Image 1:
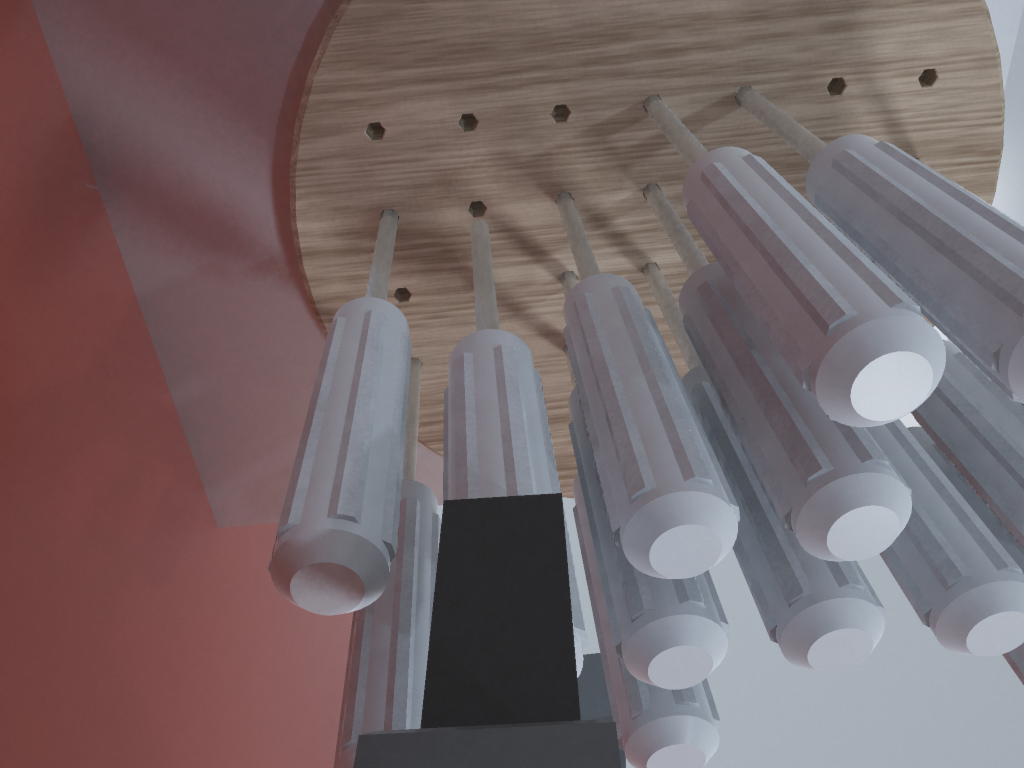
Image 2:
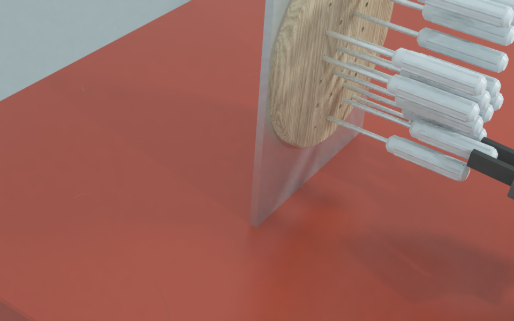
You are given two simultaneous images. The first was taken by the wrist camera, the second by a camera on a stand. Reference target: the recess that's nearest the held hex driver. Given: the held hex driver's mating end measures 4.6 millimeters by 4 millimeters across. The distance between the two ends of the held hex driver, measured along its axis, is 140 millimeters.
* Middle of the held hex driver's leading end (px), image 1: (479, 226)
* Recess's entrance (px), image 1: (477, 209)
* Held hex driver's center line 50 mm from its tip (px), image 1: (486, 317)
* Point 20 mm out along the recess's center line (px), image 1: (479, 237)
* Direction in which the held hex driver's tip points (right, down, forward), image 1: [-0.06, -0.53, 0.84]
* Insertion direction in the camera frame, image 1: [-0.06, -0.53, 0.85]
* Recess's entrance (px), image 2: (330, 95)
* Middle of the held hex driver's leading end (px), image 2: (343, 99)
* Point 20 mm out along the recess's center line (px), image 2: (350, 102)
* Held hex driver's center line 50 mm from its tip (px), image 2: (394, 119)
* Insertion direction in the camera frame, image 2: [-0.82, -0.38, 0.43]
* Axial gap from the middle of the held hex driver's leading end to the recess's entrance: 1.24 cm
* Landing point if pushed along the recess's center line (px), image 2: (330, 94)
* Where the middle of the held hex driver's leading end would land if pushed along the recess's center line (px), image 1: (477, 209)
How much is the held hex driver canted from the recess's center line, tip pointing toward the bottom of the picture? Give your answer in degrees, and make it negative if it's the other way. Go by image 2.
0
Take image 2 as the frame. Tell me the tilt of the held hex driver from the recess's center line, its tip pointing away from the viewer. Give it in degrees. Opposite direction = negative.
0
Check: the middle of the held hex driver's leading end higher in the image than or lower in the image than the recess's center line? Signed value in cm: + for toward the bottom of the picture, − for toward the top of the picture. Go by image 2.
-0.01
